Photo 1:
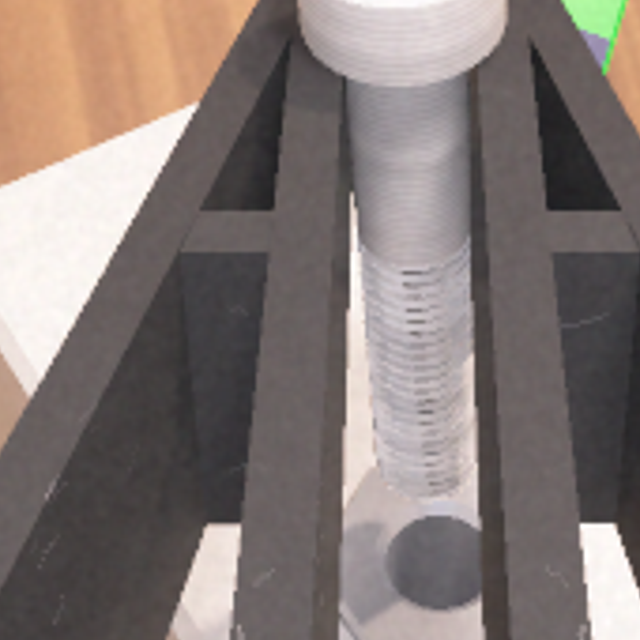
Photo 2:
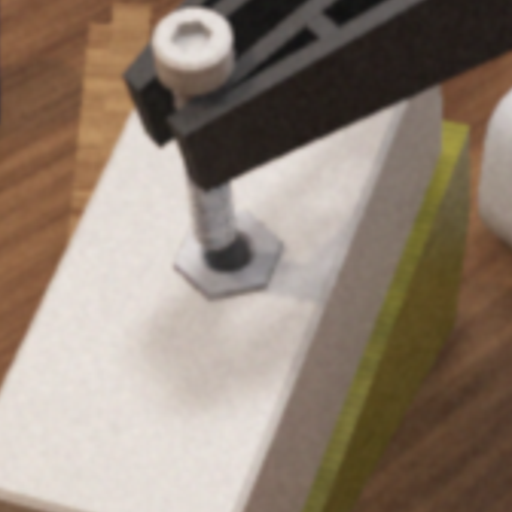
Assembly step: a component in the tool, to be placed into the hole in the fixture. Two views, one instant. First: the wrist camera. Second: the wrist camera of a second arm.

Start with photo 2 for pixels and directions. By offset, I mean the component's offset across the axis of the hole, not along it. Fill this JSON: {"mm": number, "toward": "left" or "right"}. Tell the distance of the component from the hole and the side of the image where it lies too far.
{"mm": 1.3, "toward": "left"}
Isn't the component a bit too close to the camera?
Yes
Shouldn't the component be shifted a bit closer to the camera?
No
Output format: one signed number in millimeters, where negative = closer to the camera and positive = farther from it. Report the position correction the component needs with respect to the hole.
1.6
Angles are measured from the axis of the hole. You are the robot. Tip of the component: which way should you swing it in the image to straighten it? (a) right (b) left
a
